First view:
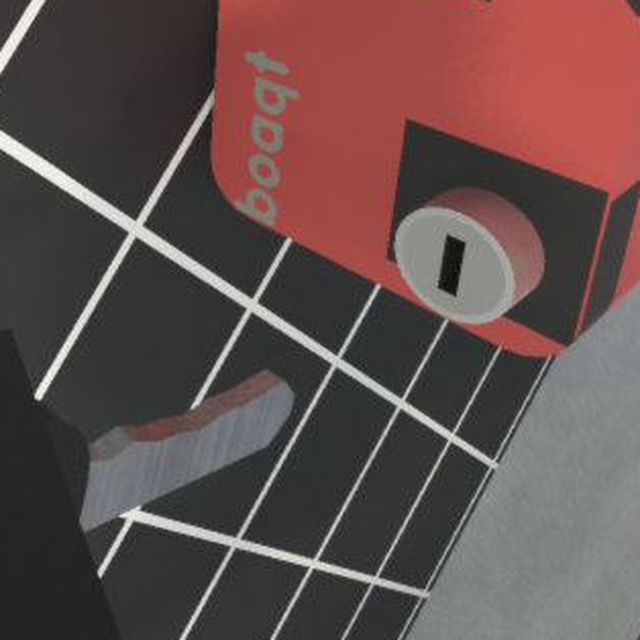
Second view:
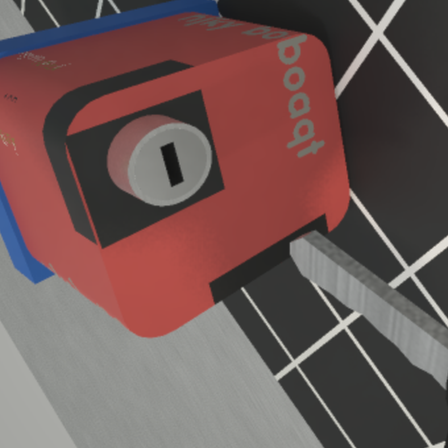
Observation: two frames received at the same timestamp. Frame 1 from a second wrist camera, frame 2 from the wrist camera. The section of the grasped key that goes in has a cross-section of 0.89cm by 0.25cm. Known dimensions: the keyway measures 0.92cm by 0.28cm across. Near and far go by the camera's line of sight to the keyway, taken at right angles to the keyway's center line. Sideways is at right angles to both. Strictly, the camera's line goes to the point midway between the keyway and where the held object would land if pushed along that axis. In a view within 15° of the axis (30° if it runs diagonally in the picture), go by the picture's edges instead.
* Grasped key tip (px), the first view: [282, 398]
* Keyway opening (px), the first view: [451, 265]
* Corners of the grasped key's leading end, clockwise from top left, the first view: [276, 382], [294, 394], [289, 415], [270, 402]
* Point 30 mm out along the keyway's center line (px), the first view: [322, 359]
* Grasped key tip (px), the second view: [296, 244]
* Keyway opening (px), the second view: [172, 164]
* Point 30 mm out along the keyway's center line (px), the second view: [263, 205]
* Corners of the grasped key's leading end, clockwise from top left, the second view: [290, 242], [302, 234], [302, 246], [290, 254]
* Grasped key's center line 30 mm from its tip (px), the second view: [434, 351]
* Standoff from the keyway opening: 42 mm
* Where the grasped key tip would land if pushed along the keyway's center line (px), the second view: [162, 180]
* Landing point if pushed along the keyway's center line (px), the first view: [472, 259]
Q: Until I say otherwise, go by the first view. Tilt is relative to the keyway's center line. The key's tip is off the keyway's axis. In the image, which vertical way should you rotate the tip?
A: Up
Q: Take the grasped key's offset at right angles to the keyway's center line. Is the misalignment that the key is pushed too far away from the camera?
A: No
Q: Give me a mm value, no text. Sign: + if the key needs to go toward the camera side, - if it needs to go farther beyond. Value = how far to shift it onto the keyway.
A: -3
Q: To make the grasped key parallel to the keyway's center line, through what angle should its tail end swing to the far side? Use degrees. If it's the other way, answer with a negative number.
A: 13
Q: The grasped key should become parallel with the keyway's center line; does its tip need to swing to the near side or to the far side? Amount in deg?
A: Near side, 13 deg
